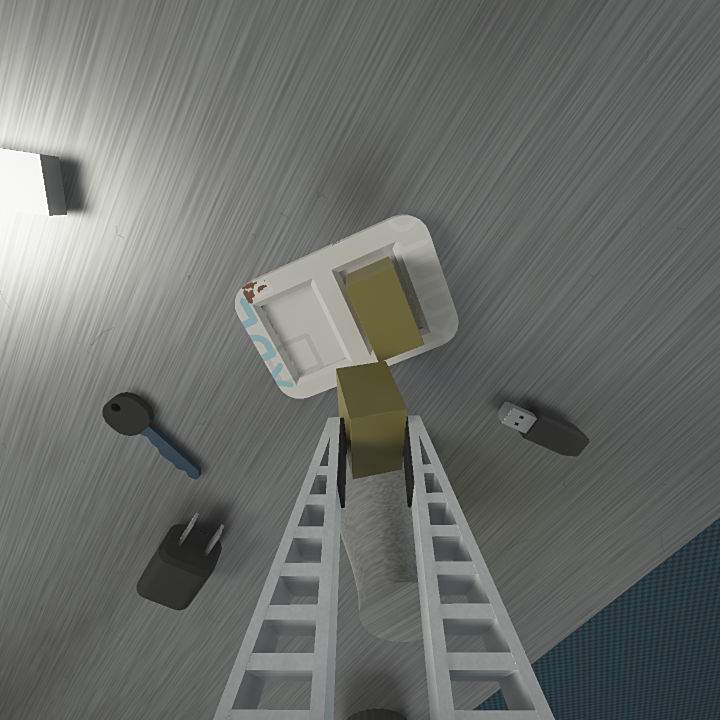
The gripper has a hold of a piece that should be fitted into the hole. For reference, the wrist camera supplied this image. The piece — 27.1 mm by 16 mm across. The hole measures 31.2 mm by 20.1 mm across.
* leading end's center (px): [361, 395]
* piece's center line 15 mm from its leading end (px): [372, 428]
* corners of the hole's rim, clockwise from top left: [259, 307], [310, 285], [346, 360], [298, 379]
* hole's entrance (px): [304, 334]
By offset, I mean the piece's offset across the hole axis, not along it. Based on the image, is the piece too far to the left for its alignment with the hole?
No
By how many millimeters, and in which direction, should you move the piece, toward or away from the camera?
11 mm toward the camera
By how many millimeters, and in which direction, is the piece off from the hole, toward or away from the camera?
11 mm away from the camera
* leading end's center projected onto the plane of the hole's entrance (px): [360, 369]
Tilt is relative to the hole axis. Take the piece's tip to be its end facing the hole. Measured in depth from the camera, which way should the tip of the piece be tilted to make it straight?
Away from the camera
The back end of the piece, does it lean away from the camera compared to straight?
Yes
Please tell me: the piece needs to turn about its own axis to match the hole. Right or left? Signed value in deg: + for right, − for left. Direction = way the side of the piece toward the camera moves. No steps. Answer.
-20.6
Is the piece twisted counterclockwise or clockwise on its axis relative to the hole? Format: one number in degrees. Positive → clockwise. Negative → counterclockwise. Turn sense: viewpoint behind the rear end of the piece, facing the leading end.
20.6
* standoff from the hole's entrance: 21 mm
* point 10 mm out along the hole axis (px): [300, 344]
